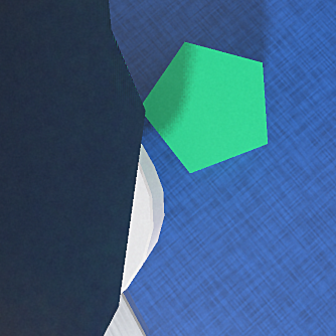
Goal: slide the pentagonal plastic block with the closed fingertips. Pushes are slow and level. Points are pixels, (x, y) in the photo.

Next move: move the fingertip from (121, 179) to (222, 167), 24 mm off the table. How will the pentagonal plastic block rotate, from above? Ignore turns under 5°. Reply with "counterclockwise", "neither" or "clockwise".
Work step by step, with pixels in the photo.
In the photo, it goes mostly right.
The center of mass is at (208, 112).
The push's line passes below the center of mass.
Pushing right, below the center of mass, turns it counterclockwise.
Answer: counterclockwise
